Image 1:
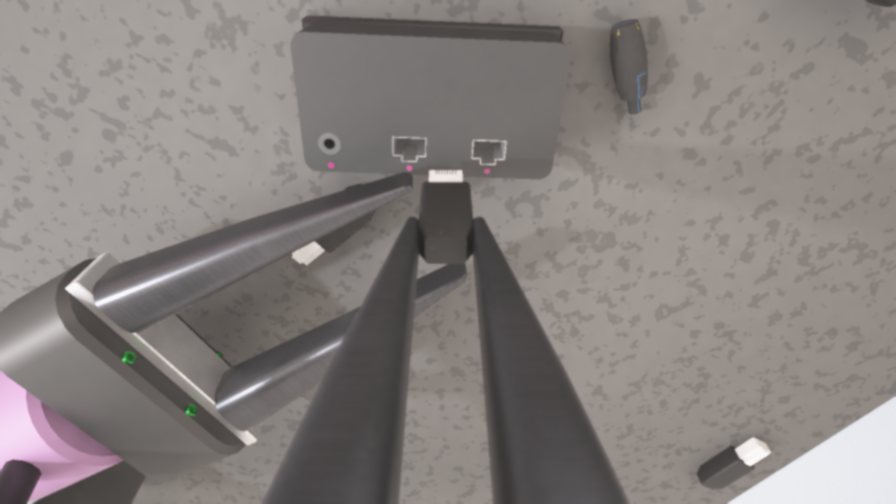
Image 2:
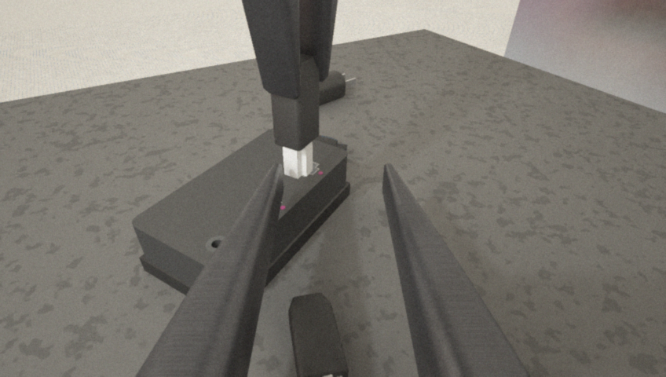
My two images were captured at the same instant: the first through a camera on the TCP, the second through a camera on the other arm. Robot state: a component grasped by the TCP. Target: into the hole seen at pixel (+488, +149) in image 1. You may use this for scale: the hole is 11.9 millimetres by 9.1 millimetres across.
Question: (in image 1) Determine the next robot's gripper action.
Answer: Turn the component 2.2° clockwise, as seen from its tail end. Shift the component 16.6 mm right and 5.0 mm to the near side. Then slide it straight in.
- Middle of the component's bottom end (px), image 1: (445,178)
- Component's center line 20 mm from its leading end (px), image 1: (445,204)
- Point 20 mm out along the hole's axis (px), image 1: (492,172)
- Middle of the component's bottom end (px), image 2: (298,170)
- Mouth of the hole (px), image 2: (305,168)
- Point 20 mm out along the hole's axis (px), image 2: (304,131)
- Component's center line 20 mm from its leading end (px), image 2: (297,128)
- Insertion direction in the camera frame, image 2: [-0.02, 0.80, 0.61]
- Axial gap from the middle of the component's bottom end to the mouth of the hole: 10.6 mm
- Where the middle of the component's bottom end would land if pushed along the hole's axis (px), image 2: (299,189)
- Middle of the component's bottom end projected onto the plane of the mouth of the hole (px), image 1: (445,166)
